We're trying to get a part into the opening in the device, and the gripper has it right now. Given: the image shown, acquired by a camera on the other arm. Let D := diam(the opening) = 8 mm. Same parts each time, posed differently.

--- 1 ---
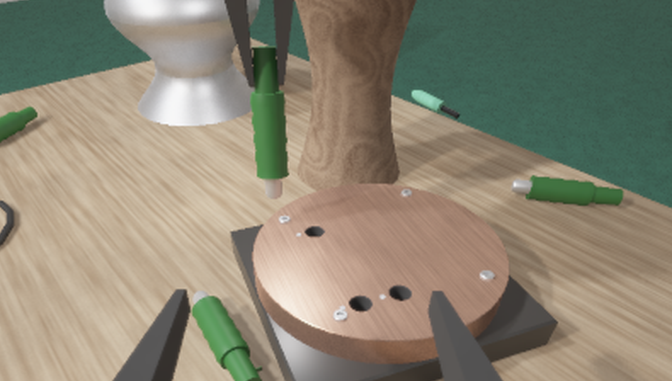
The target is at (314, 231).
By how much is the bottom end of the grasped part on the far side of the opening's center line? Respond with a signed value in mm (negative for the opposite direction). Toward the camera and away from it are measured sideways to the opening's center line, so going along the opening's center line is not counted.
+9.8
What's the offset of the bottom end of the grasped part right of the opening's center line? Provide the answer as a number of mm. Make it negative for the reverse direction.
-16.6

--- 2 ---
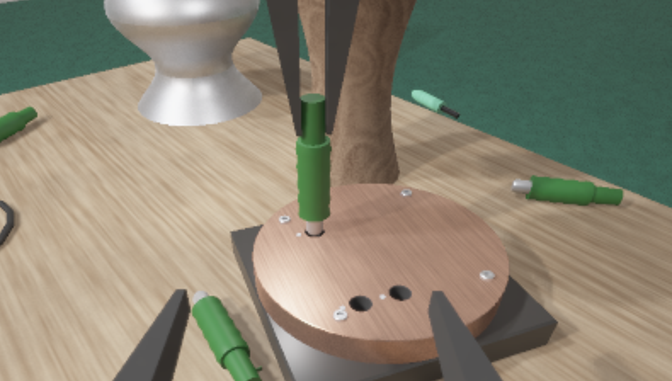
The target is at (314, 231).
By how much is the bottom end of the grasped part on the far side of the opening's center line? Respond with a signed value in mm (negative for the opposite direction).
0.0
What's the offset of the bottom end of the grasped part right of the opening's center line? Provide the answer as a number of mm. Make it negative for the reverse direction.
0.0

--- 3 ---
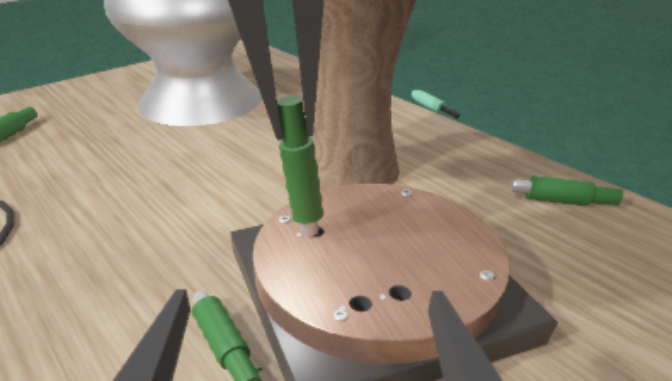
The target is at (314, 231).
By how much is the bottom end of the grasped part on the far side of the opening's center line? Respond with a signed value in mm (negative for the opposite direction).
-1.7
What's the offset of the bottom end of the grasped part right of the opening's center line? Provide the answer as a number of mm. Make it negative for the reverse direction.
-1.7

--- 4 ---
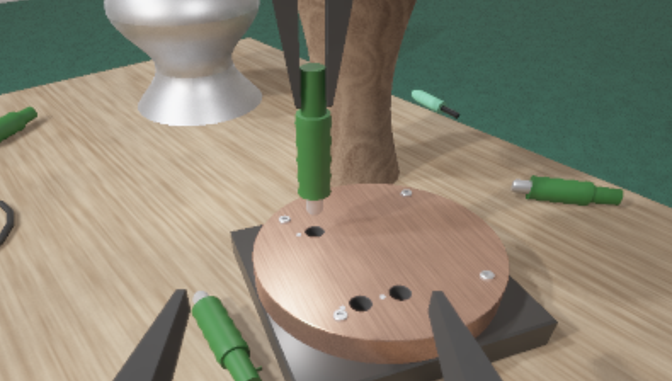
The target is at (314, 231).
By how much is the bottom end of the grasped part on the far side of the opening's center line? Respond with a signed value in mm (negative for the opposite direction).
+0.2
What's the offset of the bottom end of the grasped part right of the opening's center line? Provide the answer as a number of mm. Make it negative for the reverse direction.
+0.2

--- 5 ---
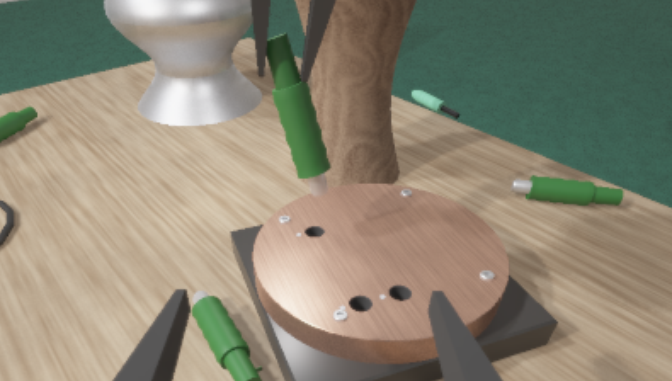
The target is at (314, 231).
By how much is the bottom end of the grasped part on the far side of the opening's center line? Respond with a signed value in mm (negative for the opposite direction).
-3.0
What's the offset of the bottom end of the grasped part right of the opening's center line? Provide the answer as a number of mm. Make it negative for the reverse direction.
+2.7

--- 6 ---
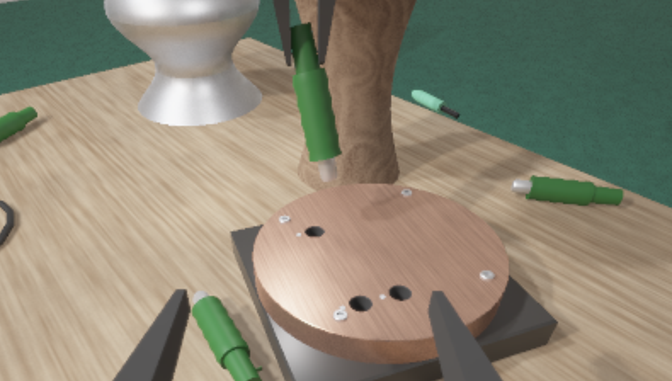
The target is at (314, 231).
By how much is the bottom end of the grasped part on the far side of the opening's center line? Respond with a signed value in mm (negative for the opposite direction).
+8.2
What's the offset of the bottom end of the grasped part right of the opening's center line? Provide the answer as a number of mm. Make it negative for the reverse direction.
+6.5

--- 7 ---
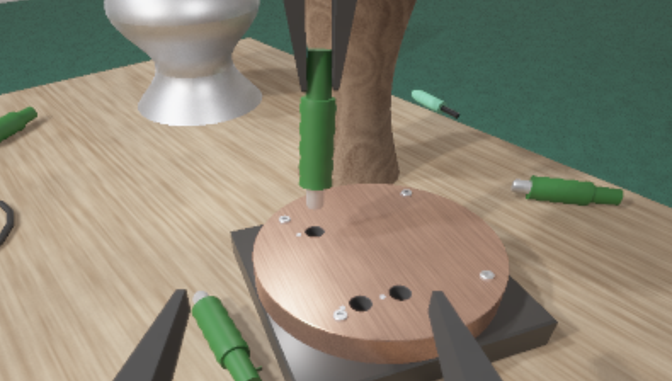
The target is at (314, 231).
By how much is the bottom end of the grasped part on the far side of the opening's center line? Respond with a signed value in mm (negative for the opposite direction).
-3.2
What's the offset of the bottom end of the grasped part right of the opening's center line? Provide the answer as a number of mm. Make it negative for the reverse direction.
+0.3
